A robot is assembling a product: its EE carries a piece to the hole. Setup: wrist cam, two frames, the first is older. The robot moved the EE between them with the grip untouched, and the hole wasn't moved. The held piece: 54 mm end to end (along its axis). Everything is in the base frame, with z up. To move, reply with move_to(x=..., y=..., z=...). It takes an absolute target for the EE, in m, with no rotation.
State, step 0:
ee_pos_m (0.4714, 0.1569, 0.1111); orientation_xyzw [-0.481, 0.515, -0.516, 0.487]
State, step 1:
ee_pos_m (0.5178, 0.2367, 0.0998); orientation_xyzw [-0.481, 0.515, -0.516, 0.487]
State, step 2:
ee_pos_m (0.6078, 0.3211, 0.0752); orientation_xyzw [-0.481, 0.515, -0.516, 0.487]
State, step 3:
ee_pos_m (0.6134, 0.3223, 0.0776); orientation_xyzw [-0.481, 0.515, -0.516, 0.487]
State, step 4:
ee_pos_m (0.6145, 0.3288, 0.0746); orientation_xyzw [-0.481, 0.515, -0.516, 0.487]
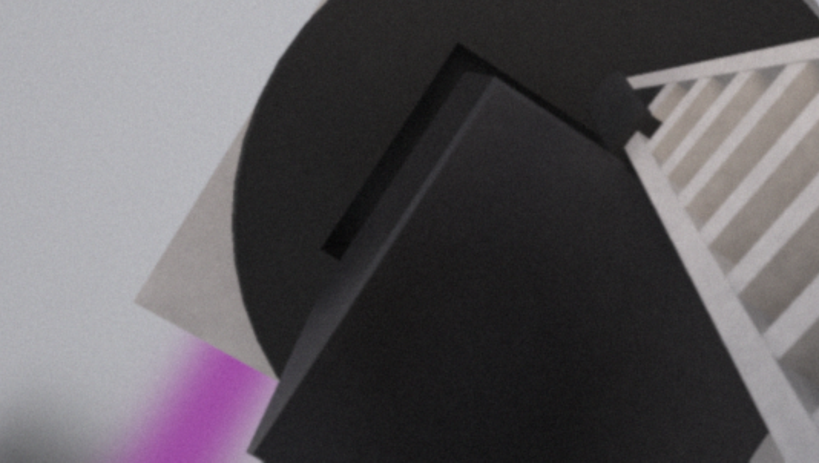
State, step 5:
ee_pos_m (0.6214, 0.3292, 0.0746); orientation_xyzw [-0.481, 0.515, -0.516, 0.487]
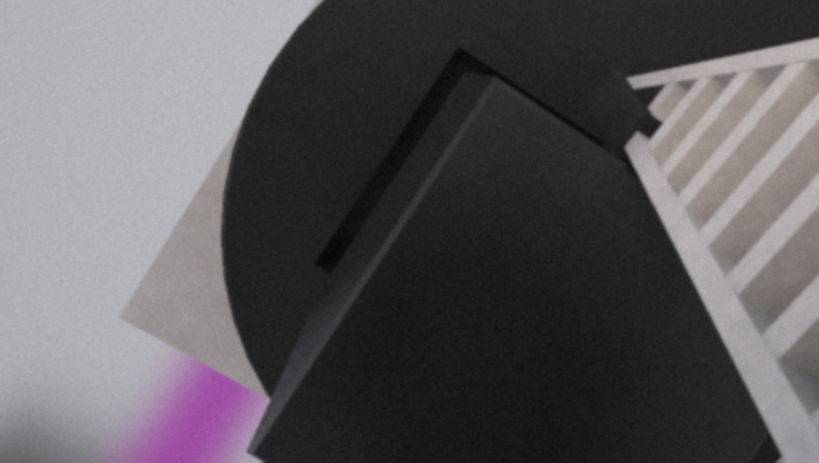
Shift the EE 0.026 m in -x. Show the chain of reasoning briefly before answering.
Now at (0.6214, 0.3292, 0.0746)
Move by (-0.0260, 0.0000, 0.0000)
x: 0.6214 - 0.0260 = 0.5954
y: 0.3292 + 0.0000 = 0.3292
z: 0.0746 + 0.0000 = 0.0746
Answer: move_to(x=0.5954, y=0.3292, z=0.0746)
